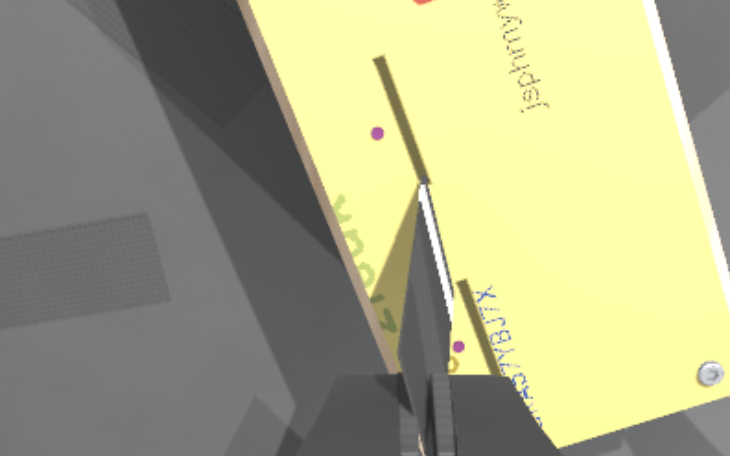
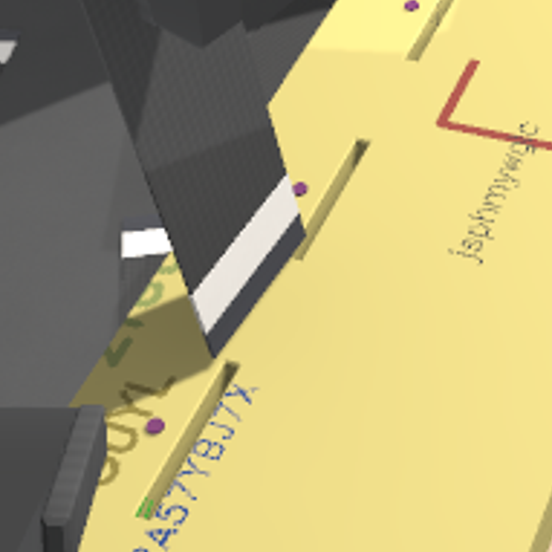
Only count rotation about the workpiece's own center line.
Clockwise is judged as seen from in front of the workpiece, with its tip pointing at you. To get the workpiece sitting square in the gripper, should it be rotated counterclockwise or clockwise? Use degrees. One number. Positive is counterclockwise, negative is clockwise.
14

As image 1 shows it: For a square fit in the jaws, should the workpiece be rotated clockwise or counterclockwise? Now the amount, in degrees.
14° clockwise

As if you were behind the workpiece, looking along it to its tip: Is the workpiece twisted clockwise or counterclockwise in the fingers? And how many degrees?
14° counterclockwise

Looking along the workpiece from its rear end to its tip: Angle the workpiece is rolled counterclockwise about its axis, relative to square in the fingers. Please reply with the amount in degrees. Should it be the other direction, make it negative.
14
